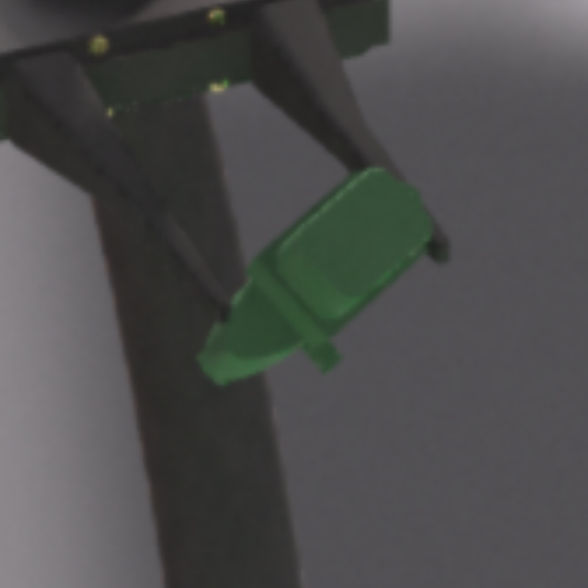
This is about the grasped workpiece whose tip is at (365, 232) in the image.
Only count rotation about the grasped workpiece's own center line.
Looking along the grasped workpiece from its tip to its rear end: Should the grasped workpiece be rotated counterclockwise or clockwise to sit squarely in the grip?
Clockwise
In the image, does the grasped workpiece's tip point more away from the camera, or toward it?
Toward
